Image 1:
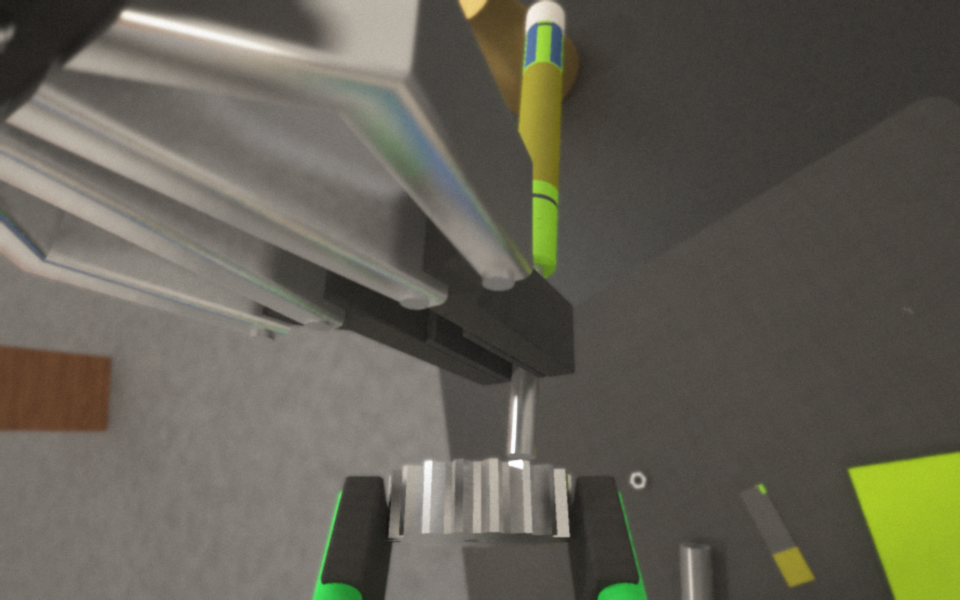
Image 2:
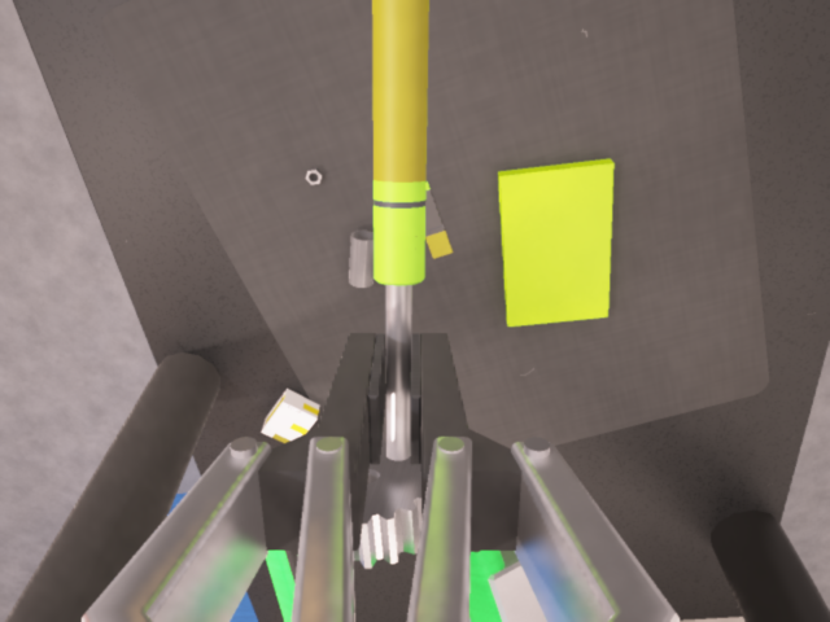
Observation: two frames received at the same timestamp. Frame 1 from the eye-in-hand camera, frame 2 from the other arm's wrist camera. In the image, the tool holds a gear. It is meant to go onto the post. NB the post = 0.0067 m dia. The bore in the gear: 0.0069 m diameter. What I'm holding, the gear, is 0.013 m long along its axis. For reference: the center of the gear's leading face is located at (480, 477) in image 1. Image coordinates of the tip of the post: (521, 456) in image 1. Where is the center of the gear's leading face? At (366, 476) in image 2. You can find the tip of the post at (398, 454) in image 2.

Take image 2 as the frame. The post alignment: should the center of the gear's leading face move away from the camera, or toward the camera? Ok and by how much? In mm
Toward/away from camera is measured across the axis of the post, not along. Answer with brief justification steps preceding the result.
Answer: Image 2: leading end at (366, 476), post at (398, 454)
Image 1: leading end at (480, 477), post at (521, 456)
Let g be the gap along the axis, d the offset away from image 2's camera, and s the offset to the right in image 2
s ≈ -8.7 mm
In image 2 it looks 5.8 mm out along the axis: 0.87 g - 0.49 d - 0.01 s = 5.8
In image 1 it looks 5.2 mm out along the axis: 0.98 g + 0.19 d - 0.1 s = 5.2
Solving: g = 5.0 mm, d = -2.8 mm
Final answer: Away, 2.8 mm
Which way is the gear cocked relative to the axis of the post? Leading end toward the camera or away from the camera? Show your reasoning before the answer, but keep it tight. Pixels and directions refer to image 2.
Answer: Leading end at (366, 476)
10 mm back along its center line: (369, 506)
If it were straight, that would be at (367, 508)
The difference has a component of 1.0 px away from the camera
At about 2.08 px/mm, that's 1.0 / 2.08 = 0.5 mm
Its back end leans asin(0.5 / 10) = 3° that way, so its leading end points toward the camera
Final answer: Toward
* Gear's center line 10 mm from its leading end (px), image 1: (480, 524)
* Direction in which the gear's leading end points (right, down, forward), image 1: [0.00, -0.89, 0.46]
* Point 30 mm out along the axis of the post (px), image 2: (397, 547)
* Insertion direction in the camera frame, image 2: [0.01, -0.96, -0.29]
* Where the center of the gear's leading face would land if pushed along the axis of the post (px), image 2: (366, 459)
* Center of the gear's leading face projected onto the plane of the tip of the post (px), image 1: (482, 454)
